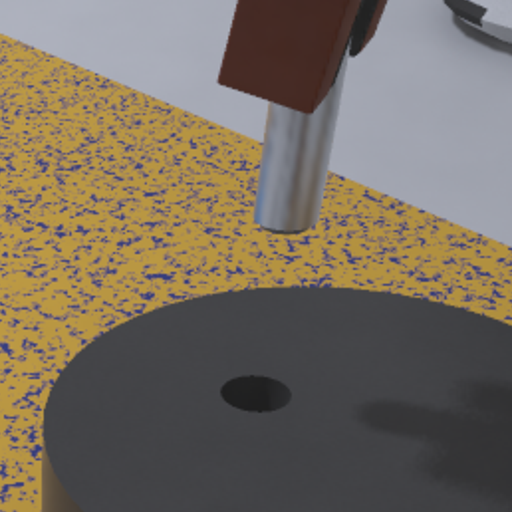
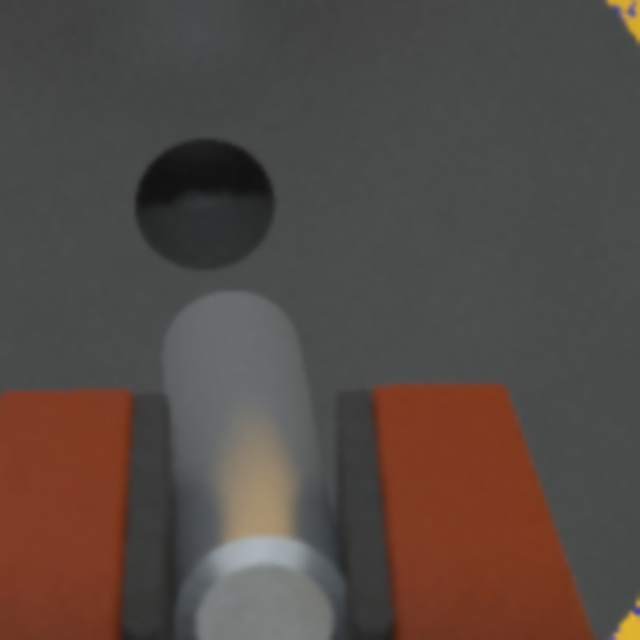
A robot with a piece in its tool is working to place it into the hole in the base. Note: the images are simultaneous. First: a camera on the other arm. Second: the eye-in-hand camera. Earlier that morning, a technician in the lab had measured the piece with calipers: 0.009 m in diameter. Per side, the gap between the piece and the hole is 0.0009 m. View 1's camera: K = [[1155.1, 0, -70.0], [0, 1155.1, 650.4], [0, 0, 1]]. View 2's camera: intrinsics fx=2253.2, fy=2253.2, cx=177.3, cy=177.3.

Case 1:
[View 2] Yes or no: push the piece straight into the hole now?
Yes. It's lined up and straight, so slide it straight in.
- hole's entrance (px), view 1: (255, 393)
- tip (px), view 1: (284, 224)
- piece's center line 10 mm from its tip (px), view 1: (296, 151)
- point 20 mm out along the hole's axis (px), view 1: (275, 272)
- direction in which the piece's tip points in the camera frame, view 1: [0.06, 0.72, 0.69]
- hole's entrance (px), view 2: (204, 205)
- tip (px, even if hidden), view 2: (230, 348)
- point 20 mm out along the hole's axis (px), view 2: (216, 306)
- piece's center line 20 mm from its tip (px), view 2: (248, 490)
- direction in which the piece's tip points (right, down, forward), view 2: [-0.03, -0.33, 0.94]
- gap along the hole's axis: 27.0 mm
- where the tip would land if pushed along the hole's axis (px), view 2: (212, 206)
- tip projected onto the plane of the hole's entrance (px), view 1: (257, 391)
